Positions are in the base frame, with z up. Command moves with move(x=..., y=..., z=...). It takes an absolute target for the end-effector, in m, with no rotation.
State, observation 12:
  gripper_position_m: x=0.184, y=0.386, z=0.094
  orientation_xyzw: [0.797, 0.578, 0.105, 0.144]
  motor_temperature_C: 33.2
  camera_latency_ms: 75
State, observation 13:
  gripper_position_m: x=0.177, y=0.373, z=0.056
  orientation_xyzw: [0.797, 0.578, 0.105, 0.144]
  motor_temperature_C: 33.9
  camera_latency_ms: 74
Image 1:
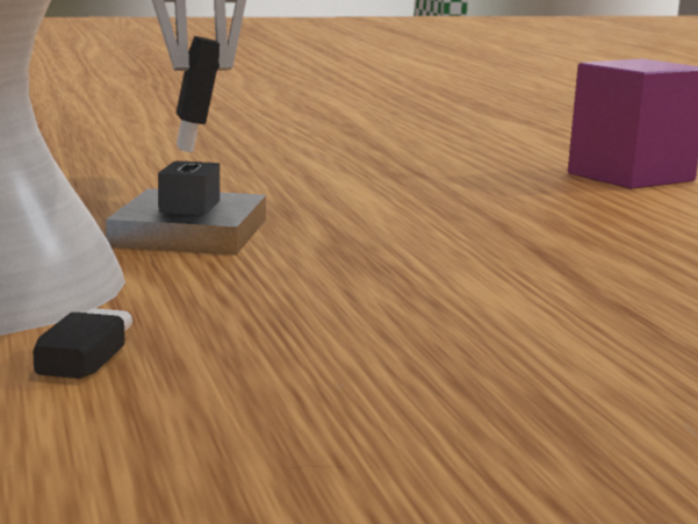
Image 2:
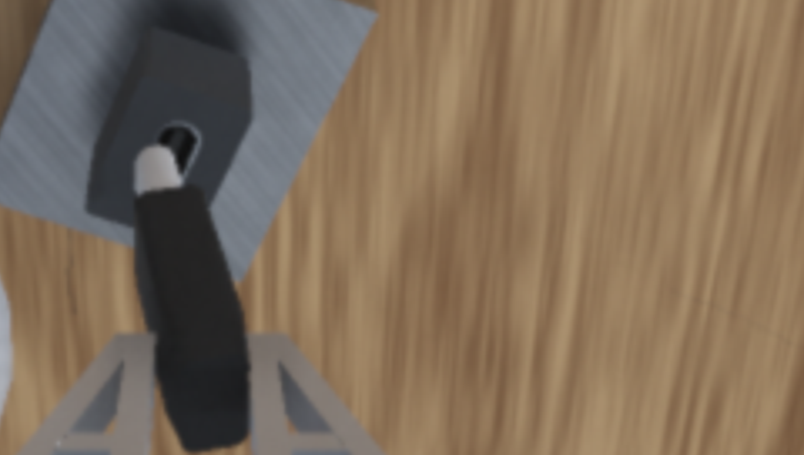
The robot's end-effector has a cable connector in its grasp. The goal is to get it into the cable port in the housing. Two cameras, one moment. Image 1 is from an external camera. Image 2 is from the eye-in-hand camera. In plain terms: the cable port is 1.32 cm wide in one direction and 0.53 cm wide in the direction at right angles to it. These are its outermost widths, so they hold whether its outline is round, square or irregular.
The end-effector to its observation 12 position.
move(x=0.184, y=0.386, z=0.094)

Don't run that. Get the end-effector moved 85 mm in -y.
move(x=0.177, y=0.288, z=0.056)

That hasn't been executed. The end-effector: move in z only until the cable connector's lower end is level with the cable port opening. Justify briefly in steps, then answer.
Now at x=0.177, y=0.373, z=0.056
Move by x=0.000, y=0.000, z=-0.006
x: 0.177 + 0.000 = 0.177
y: 0.373 + 0.000 = 0.373
z: 0.056 - 0.006 = 0.050
Final answer: move(x=0.177, y=0.373, z=0.050)
